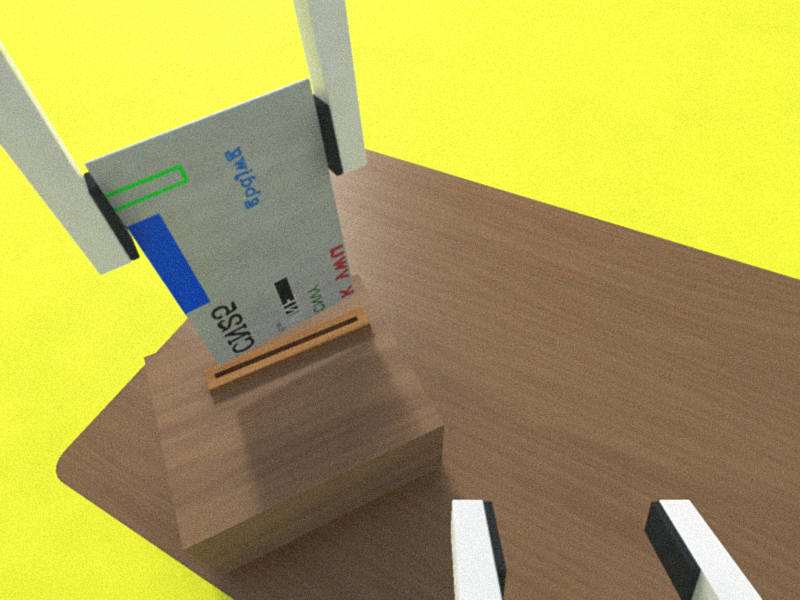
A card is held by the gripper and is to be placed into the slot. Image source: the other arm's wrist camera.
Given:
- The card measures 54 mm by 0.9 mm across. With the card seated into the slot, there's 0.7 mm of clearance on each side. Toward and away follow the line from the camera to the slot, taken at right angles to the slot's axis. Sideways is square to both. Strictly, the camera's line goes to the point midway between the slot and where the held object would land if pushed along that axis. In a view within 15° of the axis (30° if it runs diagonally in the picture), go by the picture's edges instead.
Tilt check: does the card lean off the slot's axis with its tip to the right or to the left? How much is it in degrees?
right, 1.0°
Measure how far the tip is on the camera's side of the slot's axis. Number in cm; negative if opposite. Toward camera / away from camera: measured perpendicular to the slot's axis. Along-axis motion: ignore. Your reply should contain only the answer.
-0.2
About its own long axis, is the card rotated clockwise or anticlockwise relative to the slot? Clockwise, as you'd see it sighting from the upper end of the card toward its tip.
anticlockwise
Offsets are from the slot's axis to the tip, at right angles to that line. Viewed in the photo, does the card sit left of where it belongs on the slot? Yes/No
No
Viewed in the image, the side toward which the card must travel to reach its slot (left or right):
Left
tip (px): (289, 327)
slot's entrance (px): (288, 346)
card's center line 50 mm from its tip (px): (249, 229)
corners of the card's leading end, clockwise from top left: (222, 362), (350, 294), (351, 296), (223, 364)
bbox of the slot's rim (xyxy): [214, 316, 358, 378]
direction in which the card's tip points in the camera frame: [0.06, 0.60, 0.80]
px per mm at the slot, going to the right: 2.8
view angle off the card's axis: 37.1°
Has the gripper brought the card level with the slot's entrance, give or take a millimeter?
no
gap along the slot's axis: 0.8 cm
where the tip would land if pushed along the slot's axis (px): (294, 340)
